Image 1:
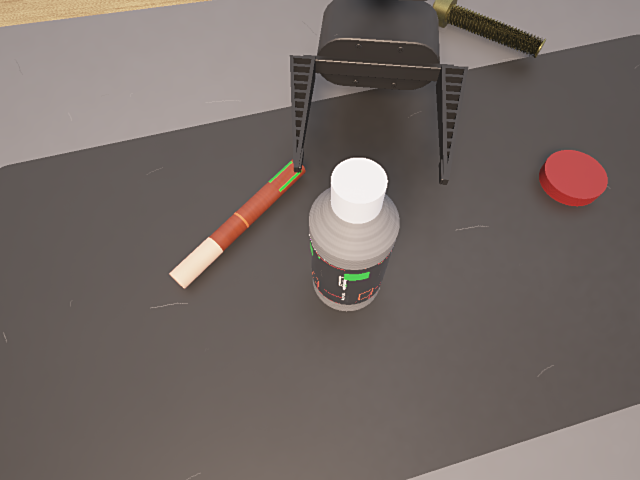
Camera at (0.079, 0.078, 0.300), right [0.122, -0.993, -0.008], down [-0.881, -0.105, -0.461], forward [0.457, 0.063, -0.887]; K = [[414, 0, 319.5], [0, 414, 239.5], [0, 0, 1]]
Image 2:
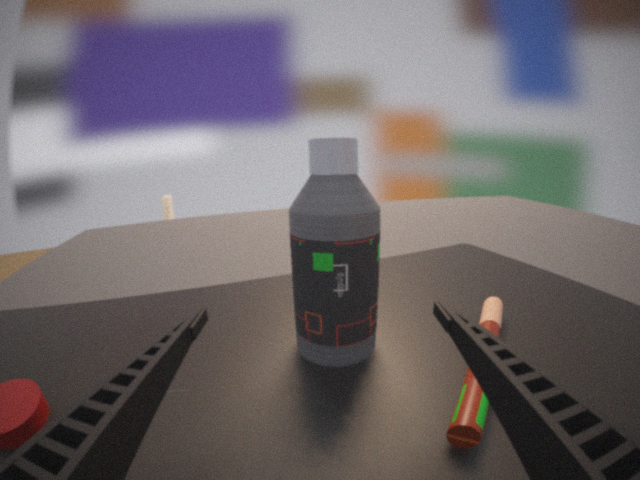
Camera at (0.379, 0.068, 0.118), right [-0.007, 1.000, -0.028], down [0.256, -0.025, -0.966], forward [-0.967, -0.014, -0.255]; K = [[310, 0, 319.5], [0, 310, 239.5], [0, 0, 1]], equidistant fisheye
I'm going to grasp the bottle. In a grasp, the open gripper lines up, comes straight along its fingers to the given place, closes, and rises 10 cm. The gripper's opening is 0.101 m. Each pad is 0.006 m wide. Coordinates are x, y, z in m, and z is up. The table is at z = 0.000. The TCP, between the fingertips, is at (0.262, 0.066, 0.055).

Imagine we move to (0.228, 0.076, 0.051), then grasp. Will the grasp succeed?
No

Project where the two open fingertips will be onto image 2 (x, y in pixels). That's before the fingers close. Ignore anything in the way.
(247, 291) and (430, 285)

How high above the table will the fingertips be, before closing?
0.051 m

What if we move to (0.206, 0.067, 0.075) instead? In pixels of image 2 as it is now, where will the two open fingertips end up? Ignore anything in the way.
(236, 238) and (406, 233)

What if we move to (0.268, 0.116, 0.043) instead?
(319, 345) and (524, 324)
